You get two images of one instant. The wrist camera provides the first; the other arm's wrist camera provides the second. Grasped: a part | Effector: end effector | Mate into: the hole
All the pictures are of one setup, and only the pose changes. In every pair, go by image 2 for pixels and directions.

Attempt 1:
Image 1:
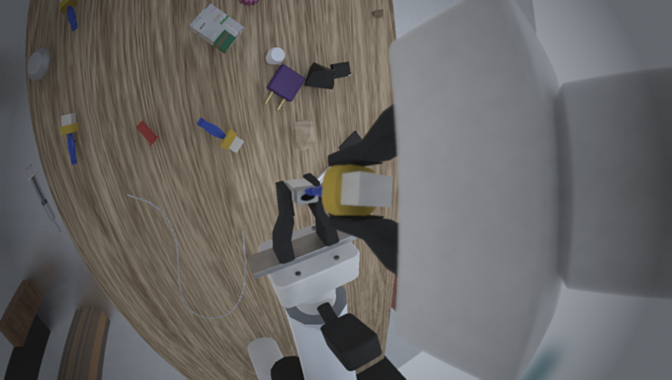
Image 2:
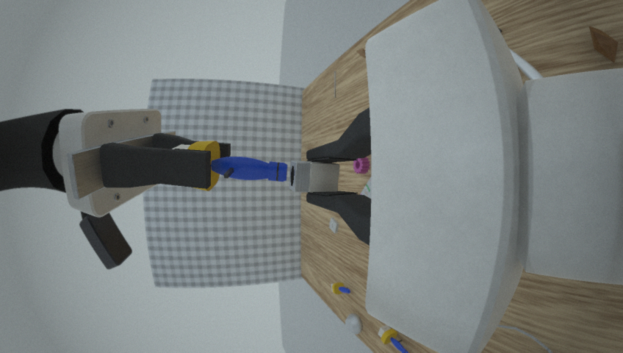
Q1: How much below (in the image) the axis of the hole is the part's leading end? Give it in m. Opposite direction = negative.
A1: -0.0015
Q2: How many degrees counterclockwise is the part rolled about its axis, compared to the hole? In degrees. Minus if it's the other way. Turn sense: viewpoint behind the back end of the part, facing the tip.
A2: -13
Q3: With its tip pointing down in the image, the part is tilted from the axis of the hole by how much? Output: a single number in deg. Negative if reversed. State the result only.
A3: +4
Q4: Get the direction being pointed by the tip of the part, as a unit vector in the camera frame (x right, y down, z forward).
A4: [0.99, 0.10, 0.05]
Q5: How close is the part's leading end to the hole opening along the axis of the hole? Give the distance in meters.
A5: 0.0017 m

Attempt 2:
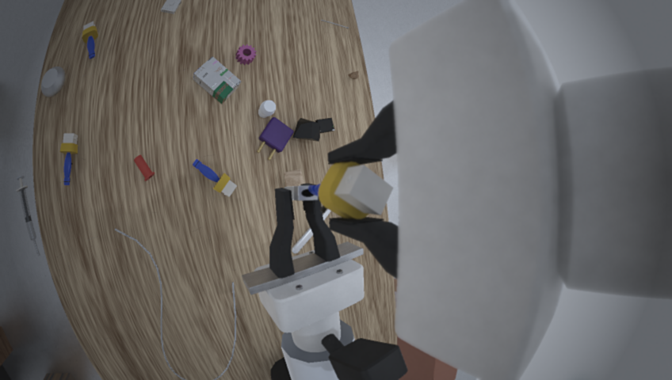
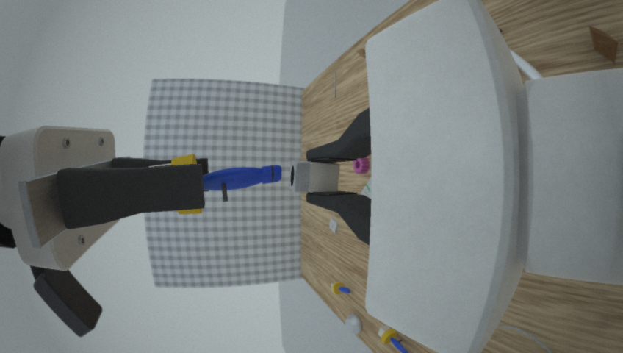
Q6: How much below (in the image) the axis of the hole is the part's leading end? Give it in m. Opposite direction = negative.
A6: -0.0012
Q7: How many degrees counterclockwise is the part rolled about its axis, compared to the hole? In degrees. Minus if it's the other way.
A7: -32
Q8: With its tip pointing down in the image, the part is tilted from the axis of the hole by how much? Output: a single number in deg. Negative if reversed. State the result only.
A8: -8
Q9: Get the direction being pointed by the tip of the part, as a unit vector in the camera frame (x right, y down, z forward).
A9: [0.92, -0.12, 0.37]
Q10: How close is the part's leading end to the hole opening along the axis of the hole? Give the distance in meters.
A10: 0.0057 m

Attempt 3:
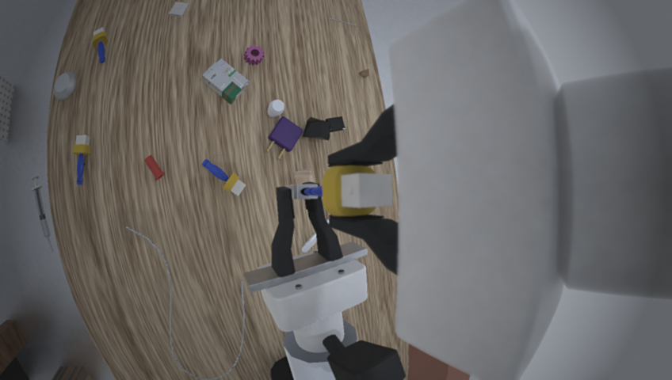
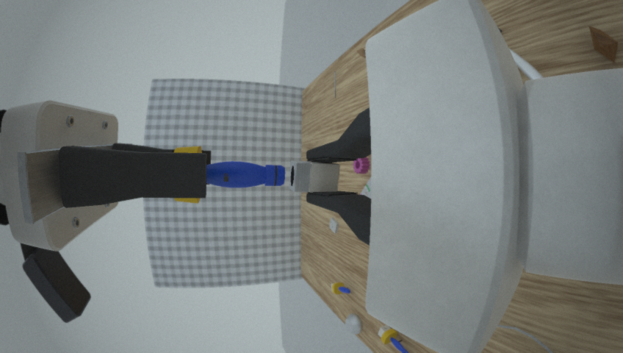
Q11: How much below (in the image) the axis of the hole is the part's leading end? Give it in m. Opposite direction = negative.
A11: 0.0000
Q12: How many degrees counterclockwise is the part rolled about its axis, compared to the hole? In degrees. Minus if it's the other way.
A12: 0
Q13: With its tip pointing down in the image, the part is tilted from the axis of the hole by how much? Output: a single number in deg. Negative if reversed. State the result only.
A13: 0
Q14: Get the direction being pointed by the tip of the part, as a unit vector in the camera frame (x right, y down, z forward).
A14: [0.92, 0.02, 0.38]
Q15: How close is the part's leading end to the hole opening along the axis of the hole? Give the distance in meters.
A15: 0.0043 m

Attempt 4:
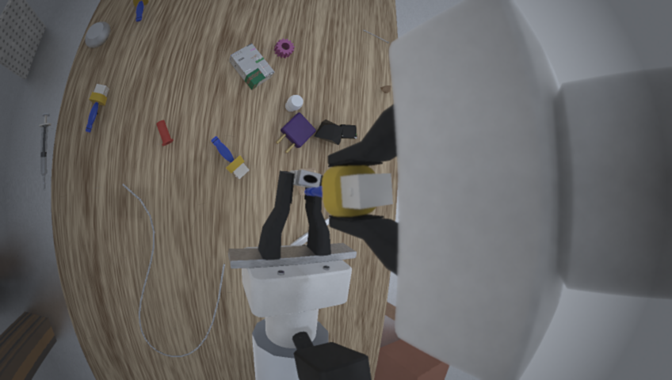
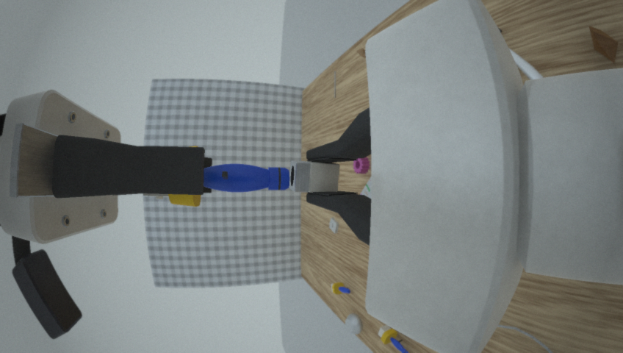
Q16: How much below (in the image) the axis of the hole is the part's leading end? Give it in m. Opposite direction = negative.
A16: +0.0014
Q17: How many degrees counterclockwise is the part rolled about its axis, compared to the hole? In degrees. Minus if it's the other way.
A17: +15
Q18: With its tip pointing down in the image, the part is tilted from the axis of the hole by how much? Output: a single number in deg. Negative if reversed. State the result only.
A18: 0
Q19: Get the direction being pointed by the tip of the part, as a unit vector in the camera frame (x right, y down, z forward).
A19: [0.94, 0.02, 0.33]
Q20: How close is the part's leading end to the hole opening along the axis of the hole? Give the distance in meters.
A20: 0.0043 m
